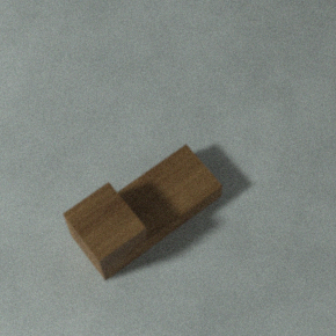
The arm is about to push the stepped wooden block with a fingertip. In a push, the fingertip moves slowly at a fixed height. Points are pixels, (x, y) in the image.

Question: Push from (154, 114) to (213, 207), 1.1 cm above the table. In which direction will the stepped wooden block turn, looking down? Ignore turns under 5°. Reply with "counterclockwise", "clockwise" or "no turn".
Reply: clockwise
